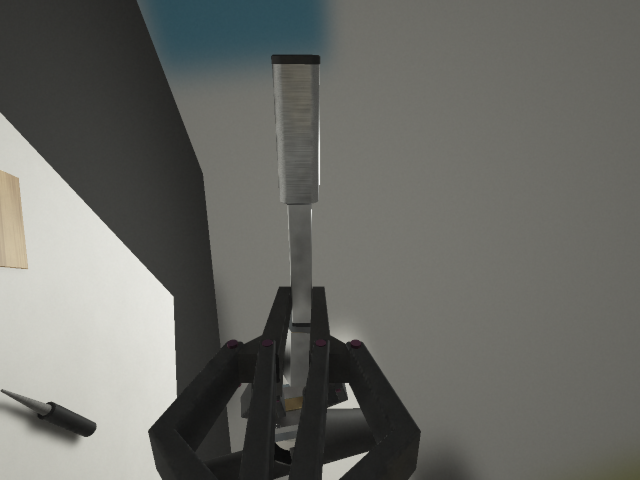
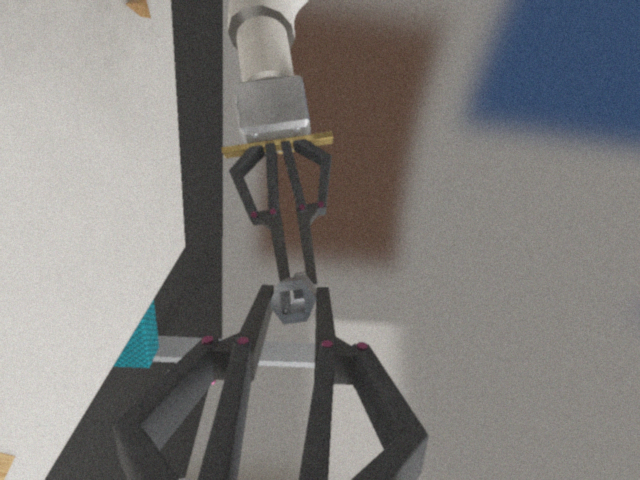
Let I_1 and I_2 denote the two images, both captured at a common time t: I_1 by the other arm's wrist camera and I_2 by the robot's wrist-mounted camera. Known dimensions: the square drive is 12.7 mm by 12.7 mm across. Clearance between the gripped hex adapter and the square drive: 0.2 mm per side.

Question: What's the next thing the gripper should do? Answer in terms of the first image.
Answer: Tilt the gripped hex adapter's rear end 2.7 deg right, pivoting on its leading end. Then push it straight on.
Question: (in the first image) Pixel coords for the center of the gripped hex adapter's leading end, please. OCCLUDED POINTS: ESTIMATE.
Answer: [302, 319]
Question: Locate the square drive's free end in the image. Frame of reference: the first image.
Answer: [302, 318]
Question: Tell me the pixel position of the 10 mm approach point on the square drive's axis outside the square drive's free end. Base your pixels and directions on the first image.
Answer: [302, 330]
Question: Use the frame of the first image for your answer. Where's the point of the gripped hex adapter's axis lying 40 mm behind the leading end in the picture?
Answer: [300, 363]
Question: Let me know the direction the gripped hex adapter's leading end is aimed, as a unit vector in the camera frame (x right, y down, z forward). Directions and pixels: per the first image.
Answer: [0.05, -0.88, -0.47]
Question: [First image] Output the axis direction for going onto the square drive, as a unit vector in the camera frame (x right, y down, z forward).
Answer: [0.01, -0.89, -0.46]
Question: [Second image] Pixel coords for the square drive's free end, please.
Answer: [299, 292]
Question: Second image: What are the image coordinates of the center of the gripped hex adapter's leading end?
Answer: [299, 292]
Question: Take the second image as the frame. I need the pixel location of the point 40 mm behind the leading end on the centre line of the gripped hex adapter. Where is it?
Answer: [294, 299]
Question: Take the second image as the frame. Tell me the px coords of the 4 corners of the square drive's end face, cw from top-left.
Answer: [291, 286], [305, 284], [307, 299], [292, 300]
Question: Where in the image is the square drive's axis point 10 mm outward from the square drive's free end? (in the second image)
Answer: [298, 294]
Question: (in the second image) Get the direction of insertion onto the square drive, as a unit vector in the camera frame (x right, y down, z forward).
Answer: [-0.03, 0.07, 1.00]
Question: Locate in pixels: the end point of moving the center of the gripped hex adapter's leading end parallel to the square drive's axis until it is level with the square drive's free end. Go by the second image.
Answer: [299, 292]
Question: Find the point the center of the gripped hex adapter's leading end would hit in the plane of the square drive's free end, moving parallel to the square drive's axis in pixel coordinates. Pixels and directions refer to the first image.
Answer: [302, 318]
